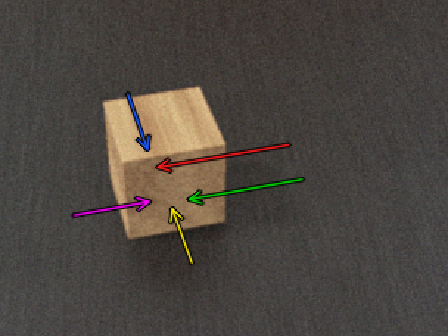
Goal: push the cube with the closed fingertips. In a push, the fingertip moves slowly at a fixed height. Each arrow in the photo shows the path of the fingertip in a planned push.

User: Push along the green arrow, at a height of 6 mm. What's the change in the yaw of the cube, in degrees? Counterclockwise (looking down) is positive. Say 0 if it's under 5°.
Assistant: -28
